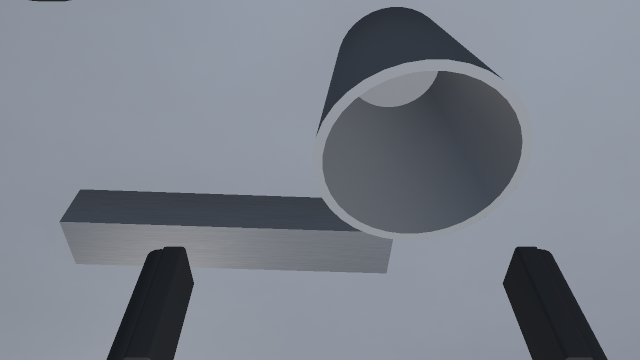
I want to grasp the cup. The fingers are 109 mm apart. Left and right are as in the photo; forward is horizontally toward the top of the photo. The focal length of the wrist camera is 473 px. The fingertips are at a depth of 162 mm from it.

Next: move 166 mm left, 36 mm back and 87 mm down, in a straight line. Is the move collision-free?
No
